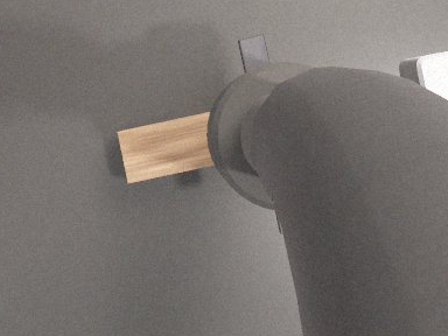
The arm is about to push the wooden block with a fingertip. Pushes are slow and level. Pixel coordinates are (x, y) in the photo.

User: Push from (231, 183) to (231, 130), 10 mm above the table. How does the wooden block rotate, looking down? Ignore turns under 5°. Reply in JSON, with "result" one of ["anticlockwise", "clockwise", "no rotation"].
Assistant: {"result": "anticlockwise"}
